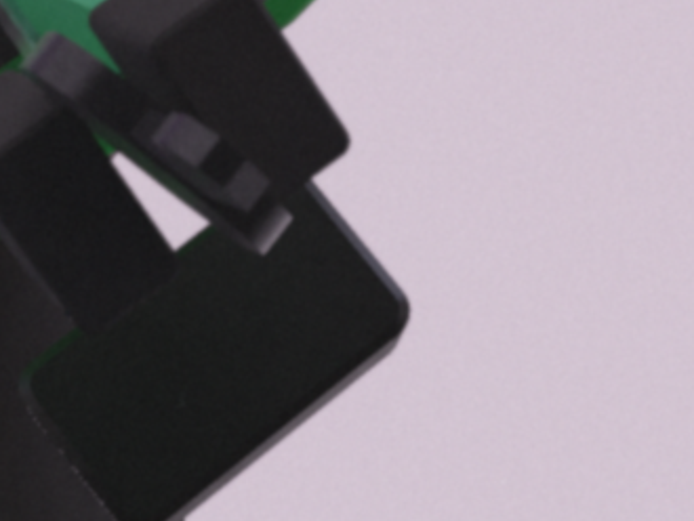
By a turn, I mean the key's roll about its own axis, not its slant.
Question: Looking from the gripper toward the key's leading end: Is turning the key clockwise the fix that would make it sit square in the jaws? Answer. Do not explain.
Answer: no
